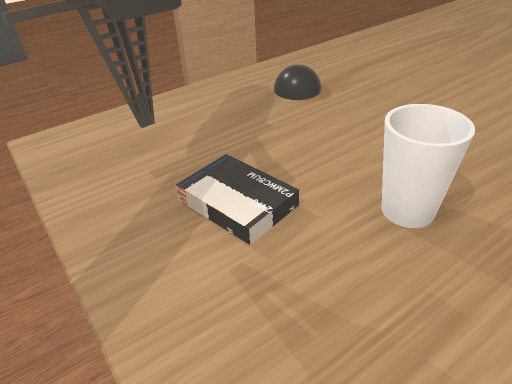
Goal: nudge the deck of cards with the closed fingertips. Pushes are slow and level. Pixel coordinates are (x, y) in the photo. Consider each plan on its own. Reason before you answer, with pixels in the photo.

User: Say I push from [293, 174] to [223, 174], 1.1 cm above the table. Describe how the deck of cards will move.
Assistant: Center of mass: [236, 195]
Looking along the push, its line passes 2.8 cm right of the center of mass.
Pushing on the right turns it counterclockwise.
Answer: It slides, and turns counterclockwise by about 25° (seen from above).

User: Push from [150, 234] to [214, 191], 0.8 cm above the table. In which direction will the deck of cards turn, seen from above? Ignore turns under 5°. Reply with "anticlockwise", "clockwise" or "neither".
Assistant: Center of mass: [236, 195]
Looking along the push, its line passes 2.0 cm left of the center of mass.
Pushing on the left turns it clockwise.
Answer: clockwise

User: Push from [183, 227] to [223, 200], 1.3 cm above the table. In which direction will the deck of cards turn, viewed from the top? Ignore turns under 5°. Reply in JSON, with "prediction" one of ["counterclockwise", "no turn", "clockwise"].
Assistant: Center of mass: [236, 195]
Looking along the push, its line passes 0.1 cm left of the center of mass.
That leaves almost no lever to turn it.
Answer: {"prediction": "no turn"}

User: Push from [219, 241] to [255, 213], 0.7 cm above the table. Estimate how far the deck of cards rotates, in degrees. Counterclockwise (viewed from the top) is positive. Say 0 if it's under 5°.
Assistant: Center of mass: [236, 195]
Looking along the push, its line passes 2.8 cm right of the center of mass.
Pushing on the right turns it counterclockwise.
Answer: 27

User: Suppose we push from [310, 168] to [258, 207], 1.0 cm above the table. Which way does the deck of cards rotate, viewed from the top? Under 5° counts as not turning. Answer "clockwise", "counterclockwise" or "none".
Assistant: Center of mass: [236, 195]
Looking along the push, its line passes 2.8 cm left of the center of mass.
Pushing on the left turns it clockwise.
Answer: clockwise
